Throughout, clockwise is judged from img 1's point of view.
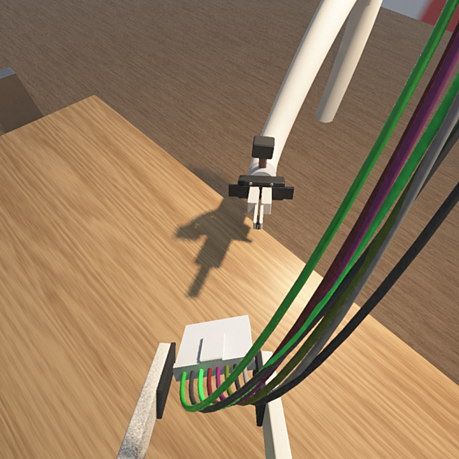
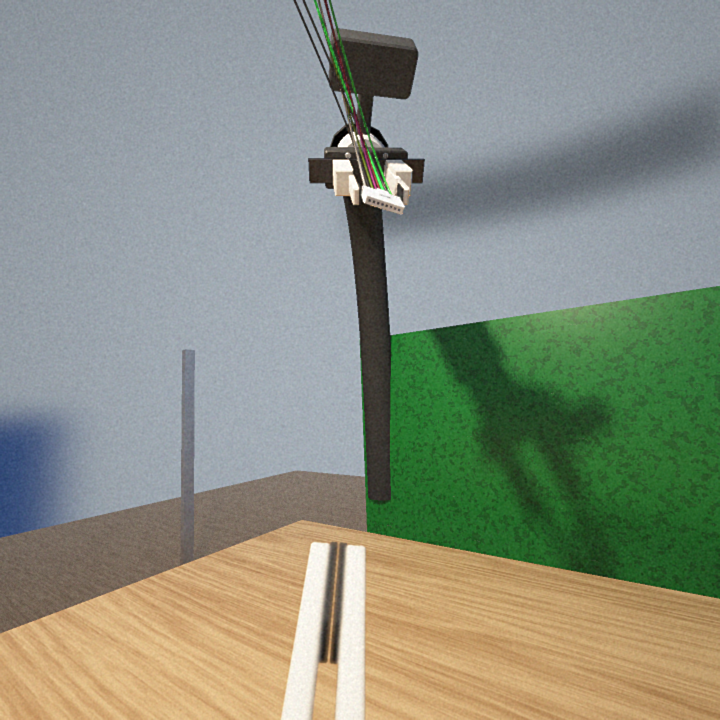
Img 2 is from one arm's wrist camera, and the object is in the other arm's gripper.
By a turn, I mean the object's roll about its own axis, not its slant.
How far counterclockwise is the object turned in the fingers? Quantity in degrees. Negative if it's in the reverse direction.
16.9
